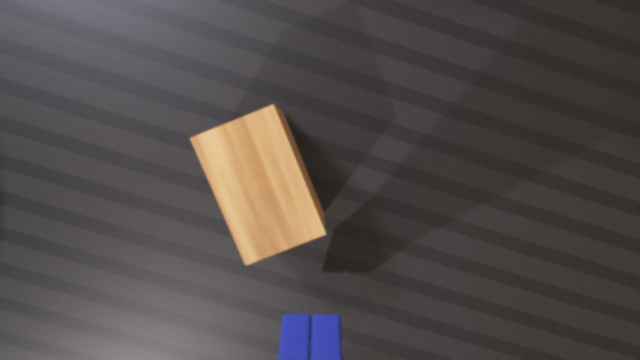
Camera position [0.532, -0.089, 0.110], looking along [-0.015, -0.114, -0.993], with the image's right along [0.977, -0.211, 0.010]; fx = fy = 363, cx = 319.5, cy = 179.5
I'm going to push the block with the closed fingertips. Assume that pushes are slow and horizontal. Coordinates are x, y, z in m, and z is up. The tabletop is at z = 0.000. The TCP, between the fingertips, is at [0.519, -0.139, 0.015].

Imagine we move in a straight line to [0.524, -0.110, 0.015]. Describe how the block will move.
It slides, and turns counterclockwise by about 5° (seen from above).
